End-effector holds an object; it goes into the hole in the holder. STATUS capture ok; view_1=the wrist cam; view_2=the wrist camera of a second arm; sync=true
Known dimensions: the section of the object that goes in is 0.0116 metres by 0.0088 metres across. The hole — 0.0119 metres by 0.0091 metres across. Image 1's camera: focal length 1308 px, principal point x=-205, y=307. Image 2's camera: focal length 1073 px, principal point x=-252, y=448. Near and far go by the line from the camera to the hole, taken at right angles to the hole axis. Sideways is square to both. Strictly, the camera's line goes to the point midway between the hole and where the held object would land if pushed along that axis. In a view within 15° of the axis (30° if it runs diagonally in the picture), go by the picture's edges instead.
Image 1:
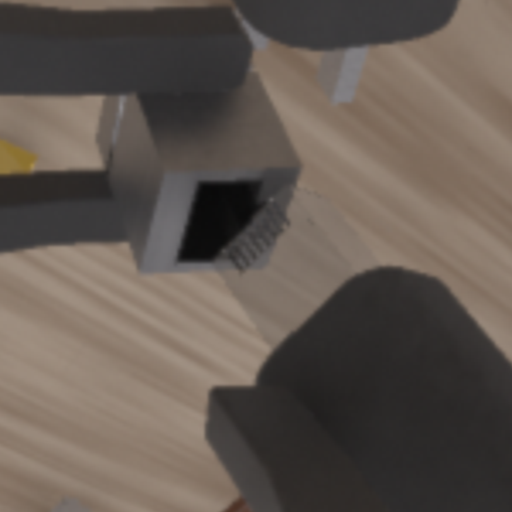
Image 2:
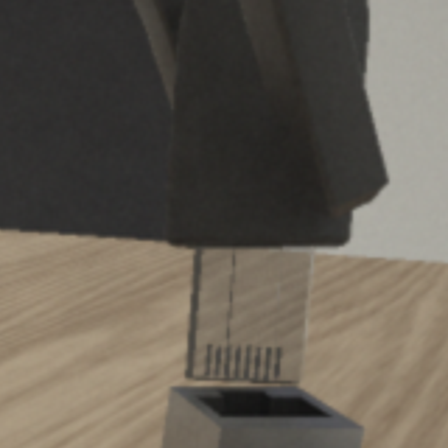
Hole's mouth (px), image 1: x=217, y=222
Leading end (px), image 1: x=267, y=229
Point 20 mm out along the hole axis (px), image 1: x=275, y=366
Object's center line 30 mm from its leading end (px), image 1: x=435, y=453
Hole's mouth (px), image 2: x=262, y=406
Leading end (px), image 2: x=244, y=380
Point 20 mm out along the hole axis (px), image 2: x=294, y=220
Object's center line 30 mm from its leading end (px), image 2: x=266, y=105
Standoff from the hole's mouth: 1 mm
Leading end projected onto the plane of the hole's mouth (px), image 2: x=242, y=392
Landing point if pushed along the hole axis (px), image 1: x=263, y=219

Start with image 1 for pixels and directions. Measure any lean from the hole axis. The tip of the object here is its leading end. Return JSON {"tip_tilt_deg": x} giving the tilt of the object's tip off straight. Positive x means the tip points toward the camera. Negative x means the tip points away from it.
{"tip_tilt_deg": 7.0}

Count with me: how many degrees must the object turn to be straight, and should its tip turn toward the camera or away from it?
7.0 degrees, away from the camera.

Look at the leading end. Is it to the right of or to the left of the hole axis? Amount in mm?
Right, 4 mm

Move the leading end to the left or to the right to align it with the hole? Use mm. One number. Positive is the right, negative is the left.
-4

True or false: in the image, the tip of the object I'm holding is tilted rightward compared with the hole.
False

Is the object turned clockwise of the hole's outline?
Yes.

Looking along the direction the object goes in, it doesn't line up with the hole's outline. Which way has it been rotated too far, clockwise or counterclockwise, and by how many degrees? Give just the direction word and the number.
clockwise 30.2
